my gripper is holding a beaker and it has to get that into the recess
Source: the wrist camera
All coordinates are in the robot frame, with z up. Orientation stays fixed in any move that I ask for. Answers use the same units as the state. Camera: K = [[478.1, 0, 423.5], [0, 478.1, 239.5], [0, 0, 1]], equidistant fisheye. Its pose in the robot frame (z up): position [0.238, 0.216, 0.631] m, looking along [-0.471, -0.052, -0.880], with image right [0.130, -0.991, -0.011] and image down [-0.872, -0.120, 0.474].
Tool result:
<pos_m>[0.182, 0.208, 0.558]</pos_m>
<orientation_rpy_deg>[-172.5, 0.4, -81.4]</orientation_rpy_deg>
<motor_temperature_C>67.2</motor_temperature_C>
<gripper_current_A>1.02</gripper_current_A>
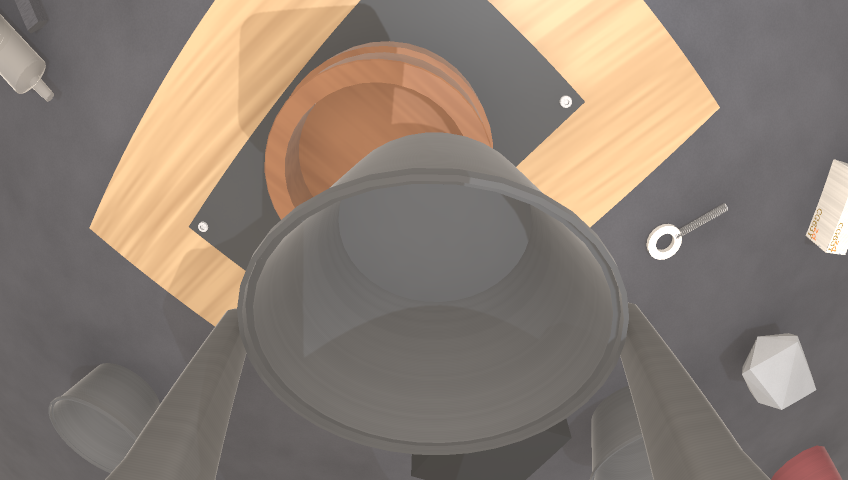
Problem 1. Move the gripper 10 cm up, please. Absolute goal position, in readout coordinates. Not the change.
[0.182, 0.208, 0.658]
